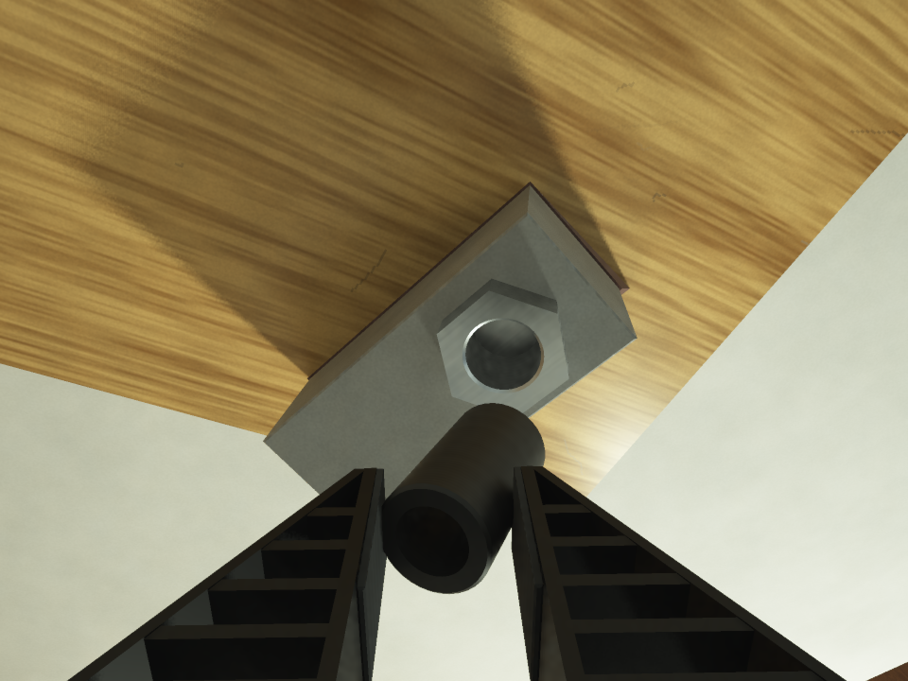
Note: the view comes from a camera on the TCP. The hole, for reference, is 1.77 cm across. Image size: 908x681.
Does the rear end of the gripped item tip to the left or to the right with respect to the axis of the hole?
left
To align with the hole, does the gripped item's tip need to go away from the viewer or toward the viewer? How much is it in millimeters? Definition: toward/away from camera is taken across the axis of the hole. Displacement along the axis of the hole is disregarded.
0.5 mm away
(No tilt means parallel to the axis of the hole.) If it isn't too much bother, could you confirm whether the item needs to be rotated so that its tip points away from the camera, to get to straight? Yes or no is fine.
No
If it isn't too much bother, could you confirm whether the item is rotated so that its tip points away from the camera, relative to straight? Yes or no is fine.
Yes
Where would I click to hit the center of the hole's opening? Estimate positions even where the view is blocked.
[502, 356]
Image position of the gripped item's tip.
[497, 448]
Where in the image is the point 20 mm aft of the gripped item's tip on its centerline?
[458, 504]
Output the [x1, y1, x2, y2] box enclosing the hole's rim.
[465, 320, 541, 390]
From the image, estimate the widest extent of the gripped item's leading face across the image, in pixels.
97
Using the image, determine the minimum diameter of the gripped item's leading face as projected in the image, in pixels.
83
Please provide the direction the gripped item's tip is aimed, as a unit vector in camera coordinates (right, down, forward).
[0.35, -0.28, 0.89]
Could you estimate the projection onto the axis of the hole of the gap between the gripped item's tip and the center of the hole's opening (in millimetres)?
42.5
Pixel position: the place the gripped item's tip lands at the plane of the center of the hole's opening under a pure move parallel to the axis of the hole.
[508, 355]
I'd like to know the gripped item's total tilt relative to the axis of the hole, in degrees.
15
